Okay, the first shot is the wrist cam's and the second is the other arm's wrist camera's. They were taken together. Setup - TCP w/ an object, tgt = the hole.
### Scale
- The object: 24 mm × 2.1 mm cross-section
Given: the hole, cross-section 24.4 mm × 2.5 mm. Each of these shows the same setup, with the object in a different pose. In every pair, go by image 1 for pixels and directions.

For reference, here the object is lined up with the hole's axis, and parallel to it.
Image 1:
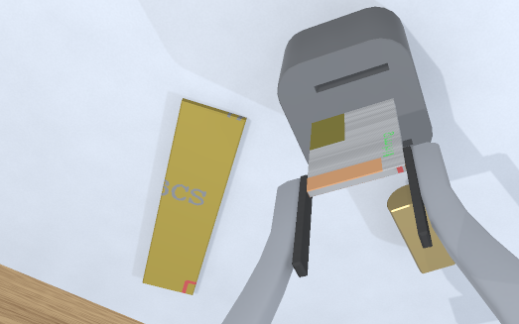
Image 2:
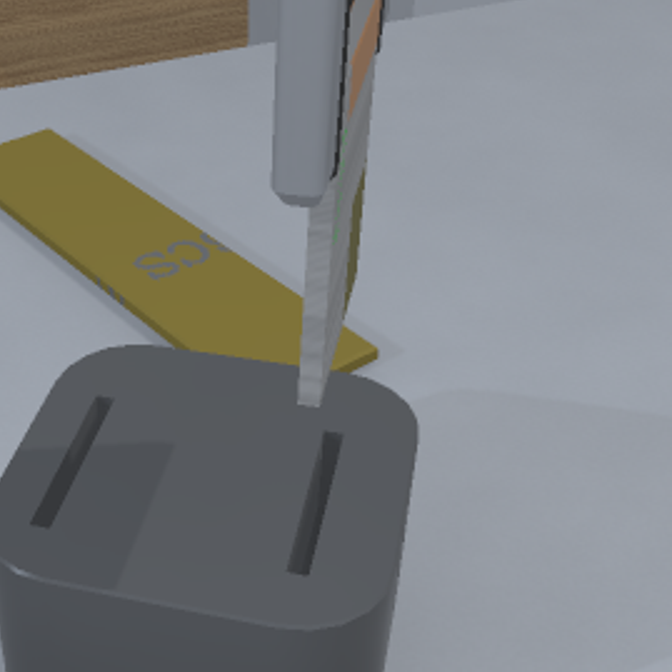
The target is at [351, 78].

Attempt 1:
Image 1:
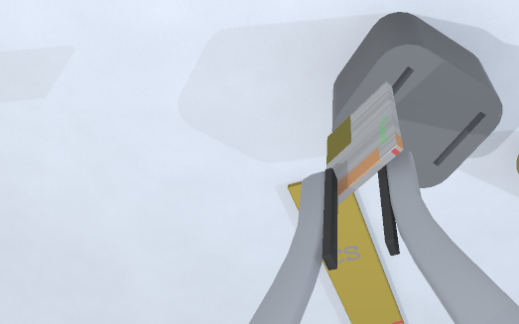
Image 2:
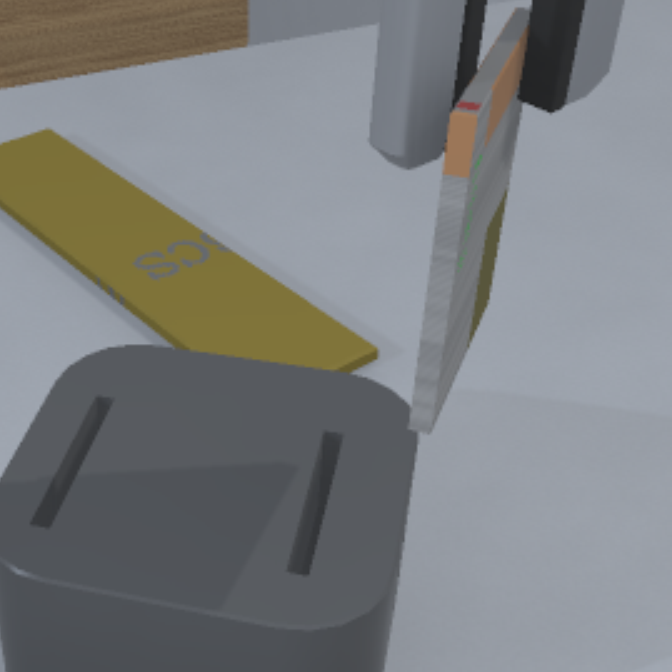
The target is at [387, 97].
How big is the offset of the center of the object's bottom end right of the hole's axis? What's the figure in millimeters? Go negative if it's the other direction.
-9.1

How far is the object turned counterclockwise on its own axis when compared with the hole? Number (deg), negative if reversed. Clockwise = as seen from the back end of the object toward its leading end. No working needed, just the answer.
-9

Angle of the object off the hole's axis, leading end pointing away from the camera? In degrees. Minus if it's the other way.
0
